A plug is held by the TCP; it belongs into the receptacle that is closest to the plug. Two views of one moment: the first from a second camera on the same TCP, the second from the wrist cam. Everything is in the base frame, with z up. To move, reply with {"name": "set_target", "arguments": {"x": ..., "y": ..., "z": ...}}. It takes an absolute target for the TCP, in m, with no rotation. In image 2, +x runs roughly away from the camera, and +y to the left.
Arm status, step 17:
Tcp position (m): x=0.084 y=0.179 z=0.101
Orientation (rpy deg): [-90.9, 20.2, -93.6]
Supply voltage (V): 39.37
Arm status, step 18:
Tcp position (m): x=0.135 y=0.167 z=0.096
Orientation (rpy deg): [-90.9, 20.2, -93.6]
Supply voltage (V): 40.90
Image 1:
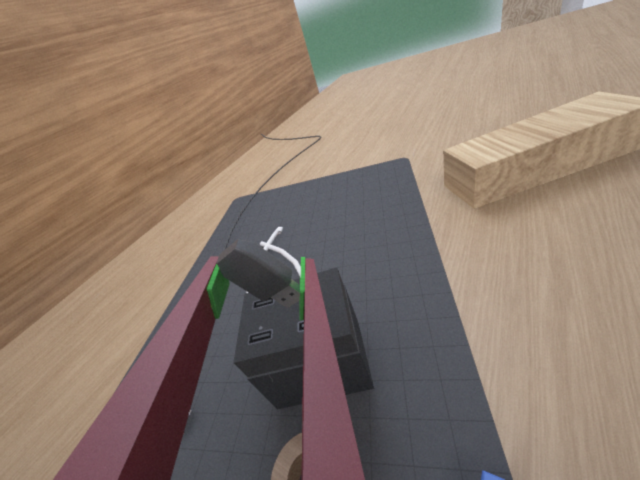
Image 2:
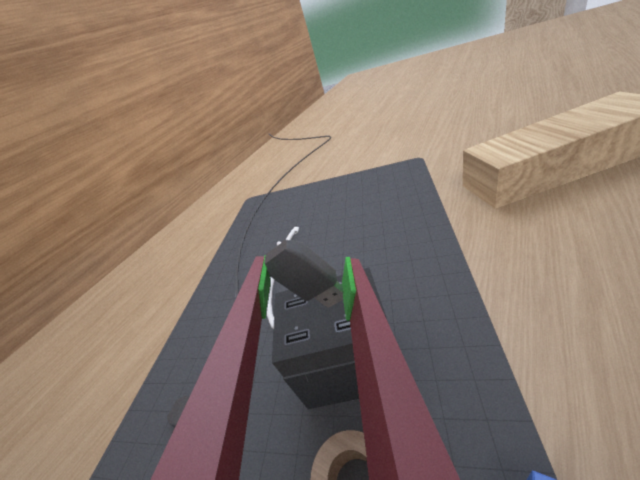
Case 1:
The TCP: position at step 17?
x=0.084 y=0.179 z=0.101

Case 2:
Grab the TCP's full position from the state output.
x=0.135 y=0.167 z=0.096

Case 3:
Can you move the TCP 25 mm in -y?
{"name": "set_target", "arguments": {"x": 0.135, "y": 0.142, "z": 0.096}}
